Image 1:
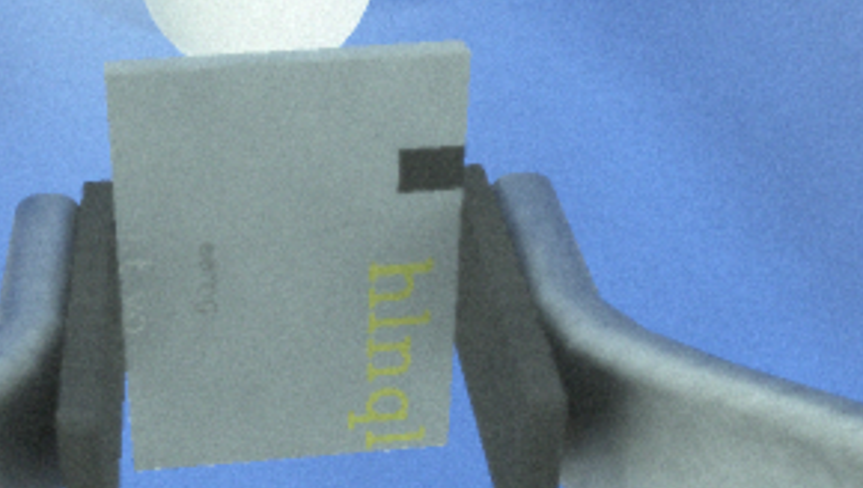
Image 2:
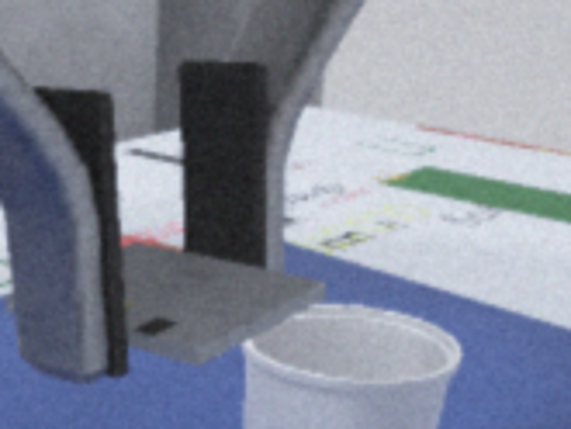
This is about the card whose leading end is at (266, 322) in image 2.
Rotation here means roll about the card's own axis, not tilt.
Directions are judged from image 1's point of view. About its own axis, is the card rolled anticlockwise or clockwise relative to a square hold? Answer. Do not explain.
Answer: anticlockwise
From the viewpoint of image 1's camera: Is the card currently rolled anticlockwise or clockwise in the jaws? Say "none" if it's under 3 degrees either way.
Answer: anticlockwise
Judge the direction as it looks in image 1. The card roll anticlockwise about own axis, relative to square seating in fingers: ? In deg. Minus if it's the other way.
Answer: +4
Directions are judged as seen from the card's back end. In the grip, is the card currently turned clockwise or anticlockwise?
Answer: clockwise
